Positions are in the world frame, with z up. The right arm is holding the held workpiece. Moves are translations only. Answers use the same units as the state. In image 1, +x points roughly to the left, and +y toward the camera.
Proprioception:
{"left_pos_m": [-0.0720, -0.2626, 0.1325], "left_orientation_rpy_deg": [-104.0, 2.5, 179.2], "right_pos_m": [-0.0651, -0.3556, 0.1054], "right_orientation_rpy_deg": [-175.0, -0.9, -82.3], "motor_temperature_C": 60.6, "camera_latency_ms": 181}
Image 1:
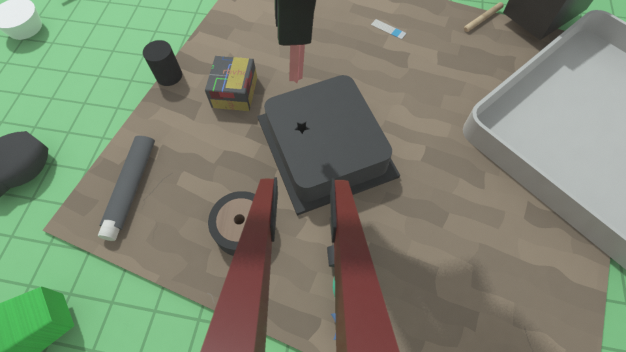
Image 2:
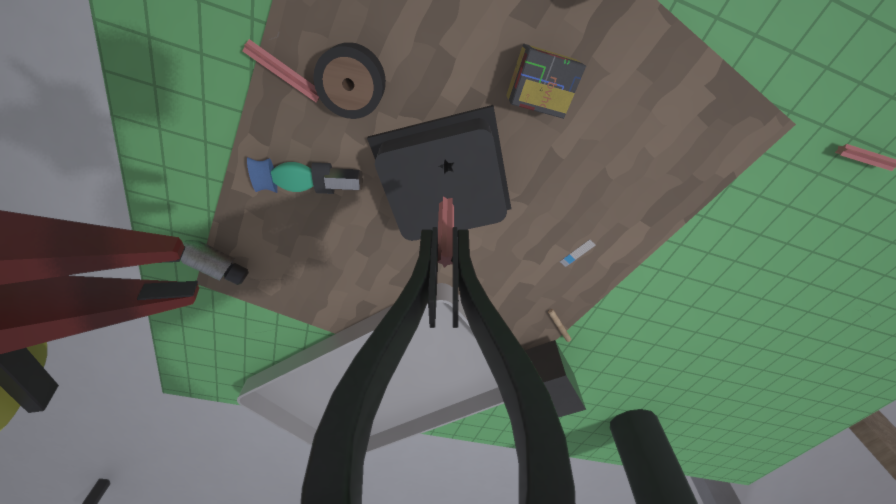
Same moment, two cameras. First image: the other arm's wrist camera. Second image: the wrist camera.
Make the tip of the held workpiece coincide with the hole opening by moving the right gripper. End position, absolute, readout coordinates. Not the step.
[-0.0668, -0.3561, 0.0576]
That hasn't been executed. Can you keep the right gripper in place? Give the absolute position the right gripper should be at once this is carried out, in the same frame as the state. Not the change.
[-0.0651, -0.3556, 0.1054]
